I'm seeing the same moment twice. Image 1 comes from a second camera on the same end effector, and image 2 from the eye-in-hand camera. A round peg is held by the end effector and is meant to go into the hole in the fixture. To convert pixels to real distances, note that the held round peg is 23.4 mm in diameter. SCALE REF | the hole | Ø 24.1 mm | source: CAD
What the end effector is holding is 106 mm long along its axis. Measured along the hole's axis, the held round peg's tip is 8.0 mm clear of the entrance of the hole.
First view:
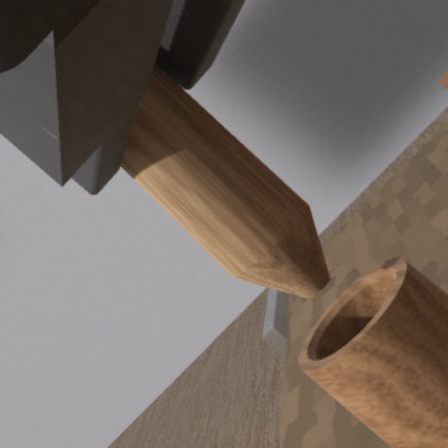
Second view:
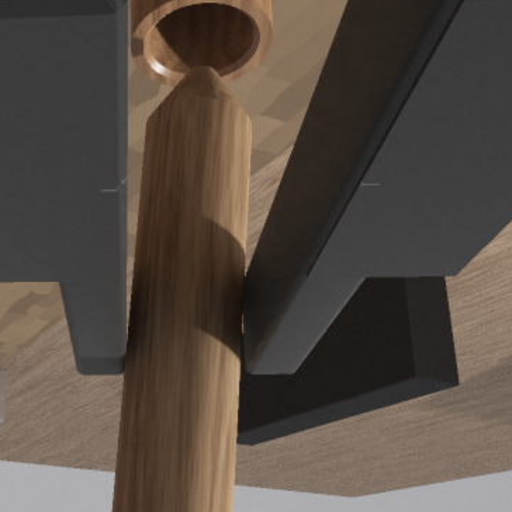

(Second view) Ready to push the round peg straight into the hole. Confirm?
Not yet. Tilt the round peg's rear end 5 degrees right, pivoting on its tip. Then push it straight in.
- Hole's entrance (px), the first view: (350, 313)
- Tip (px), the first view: (319, 288)
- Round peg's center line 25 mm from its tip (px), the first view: (233, 206)
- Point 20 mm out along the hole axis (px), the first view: (274, 251)
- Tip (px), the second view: (202, 74)
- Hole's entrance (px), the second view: (200, 44)
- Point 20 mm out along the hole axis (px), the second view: (204, 119)
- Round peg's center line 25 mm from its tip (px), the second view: (195, 172)
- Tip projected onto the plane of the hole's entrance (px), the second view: (200, 45)
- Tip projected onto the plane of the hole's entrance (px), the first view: (349, 313)
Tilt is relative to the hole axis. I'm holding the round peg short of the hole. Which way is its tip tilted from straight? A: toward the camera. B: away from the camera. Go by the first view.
A
